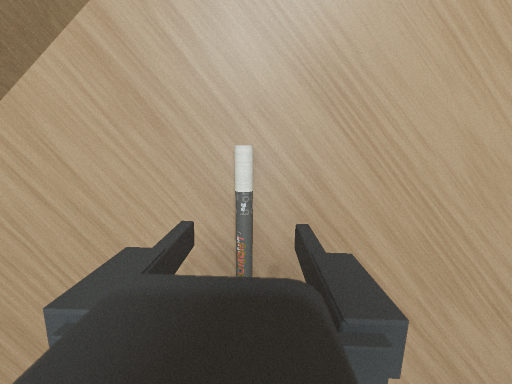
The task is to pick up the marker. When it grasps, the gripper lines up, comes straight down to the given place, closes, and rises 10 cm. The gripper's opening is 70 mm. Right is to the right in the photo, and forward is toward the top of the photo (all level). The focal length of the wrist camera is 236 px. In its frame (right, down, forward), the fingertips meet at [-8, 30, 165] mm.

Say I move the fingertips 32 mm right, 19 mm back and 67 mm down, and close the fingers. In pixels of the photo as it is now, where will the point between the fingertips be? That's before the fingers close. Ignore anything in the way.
[281, 228]

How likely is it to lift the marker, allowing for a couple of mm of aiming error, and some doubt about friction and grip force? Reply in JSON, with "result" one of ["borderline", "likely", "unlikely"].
{"result": "unlikely"}

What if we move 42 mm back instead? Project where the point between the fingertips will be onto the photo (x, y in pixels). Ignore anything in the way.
[245, 289]

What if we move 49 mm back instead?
[245, 297]

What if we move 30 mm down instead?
[247, 221]

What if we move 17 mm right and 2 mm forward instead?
[269, 231]

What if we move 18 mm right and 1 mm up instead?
[270, 235]
